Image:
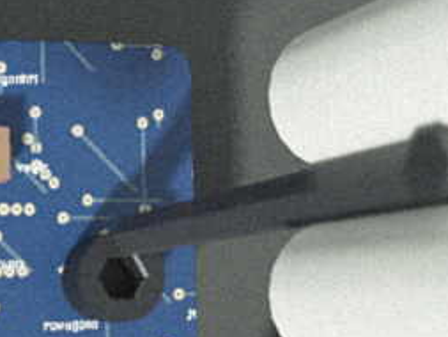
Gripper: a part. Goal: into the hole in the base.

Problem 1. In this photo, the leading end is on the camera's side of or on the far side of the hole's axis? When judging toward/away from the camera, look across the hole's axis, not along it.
far side
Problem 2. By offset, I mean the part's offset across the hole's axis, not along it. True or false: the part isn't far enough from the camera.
False
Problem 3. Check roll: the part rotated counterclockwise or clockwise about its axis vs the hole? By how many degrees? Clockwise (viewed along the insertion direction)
2° clockwise
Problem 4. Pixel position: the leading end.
(131, 235)
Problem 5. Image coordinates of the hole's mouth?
(123, 276)
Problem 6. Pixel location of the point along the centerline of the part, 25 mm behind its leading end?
(213, 218)
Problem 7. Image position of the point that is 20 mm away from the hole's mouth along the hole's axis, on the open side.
(185, 272)
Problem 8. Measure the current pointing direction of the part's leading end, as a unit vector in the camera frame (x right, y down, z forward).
[-0.23, 0.03, 0.97]
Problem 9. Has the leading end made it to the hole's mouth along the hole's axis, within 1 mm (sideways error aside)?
yes
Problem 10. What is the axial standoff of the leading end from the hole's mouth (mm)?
0
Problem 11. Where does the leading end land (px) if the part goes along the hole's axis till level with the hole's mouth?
(130, 235)
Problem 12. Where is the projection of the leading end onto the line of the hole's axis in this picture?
(123, 276)
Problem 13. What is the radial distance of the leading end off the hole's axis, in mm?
6
